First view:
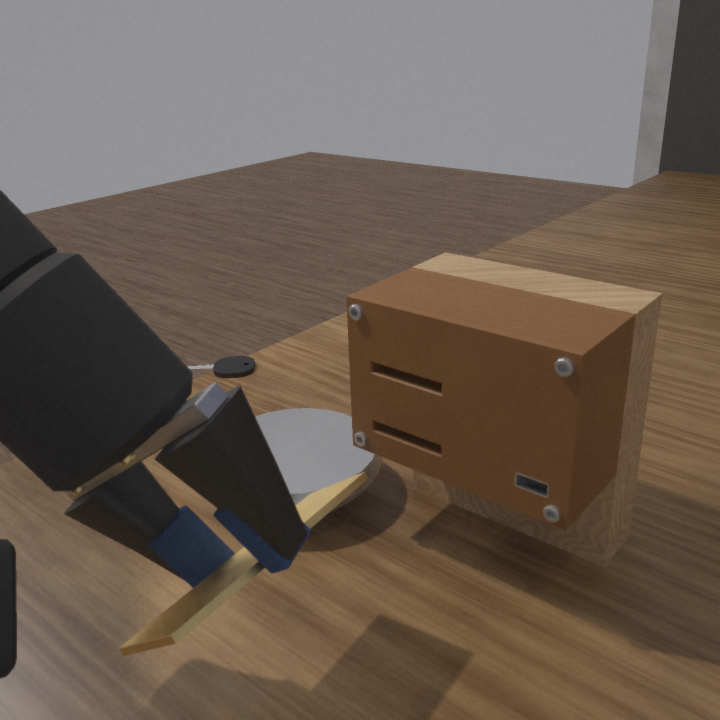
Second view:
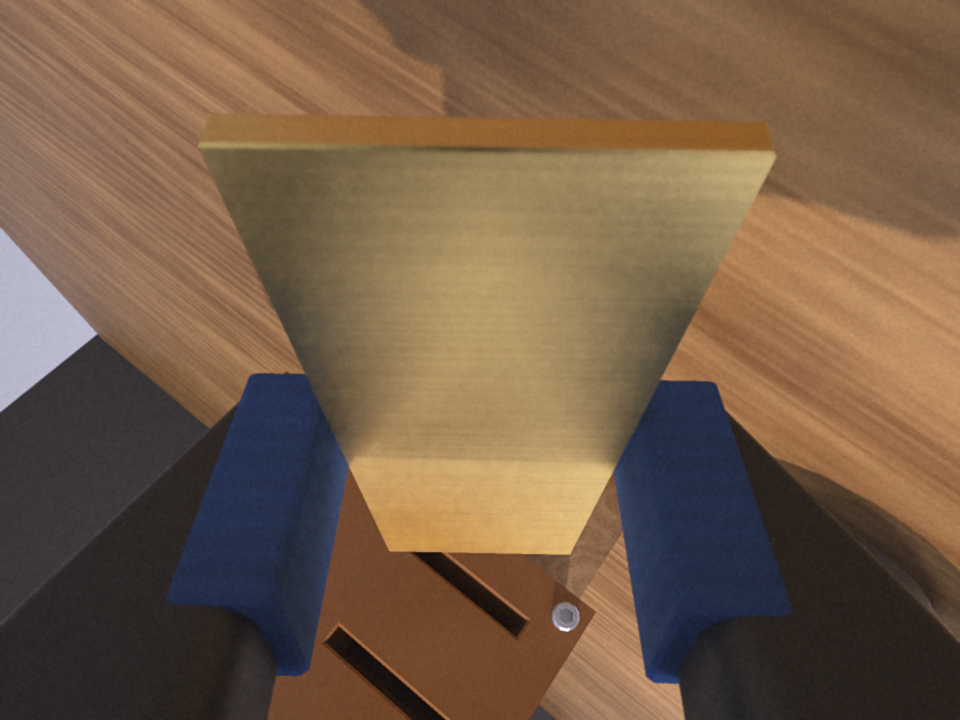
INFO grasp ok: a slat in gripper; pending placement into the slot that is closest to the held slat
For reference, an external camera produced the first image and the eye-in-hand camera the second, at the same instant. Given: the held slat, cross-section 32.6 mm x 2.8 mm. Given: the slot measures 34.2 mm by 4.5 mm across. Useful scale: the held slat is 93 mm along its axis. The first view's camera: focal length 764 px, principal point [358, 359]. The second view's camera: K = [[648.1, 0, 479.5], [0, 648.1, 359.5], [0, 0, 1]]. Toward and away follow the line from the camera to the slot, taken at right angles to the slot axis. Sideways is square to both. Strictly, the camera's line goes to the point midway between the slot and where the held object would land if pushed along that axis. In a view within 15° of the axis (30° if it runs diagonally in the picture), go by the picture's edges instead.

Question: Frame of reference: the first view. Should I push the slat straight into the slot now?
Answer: No. Tilt the slat's tail end 4° up in the image and 4° farther from the camera, pivoting on its tip. Twist it 36° clockwise, as seen from its tail end. Then push it straight in.
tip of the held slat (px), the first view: [338, 486]
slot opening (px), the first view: [405, 438]
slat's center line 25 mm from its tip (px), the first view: [296, 520]
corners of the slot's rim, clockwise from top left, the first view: [373, 421], [440, 446], [440, 455], [373, 430]
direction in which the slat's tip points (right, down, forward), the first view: [0.56, -0.36, 0.74]
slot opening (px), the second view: [464, 582]
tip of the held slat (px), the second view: [479, 545]
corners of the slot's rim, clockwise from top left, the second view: [415, 530], [527, 620], [516, 637], [403, 544]
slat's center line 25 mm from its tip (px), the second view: [480, 502]
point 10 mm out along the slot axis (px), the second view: [466, 575]
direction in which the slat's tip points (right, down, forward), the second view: [0.00, 0.50, 0.87]
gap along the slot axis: 42.3 mm
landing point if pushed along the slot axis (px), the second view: [466, 579]
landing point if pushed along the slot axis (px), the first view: [405, 439]
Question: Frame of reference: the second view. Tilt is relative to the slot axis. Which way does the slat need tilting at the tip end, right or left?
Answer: Left
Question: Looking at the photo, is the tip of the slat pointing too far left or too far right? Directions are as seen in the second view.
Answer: It's pointing too far right.
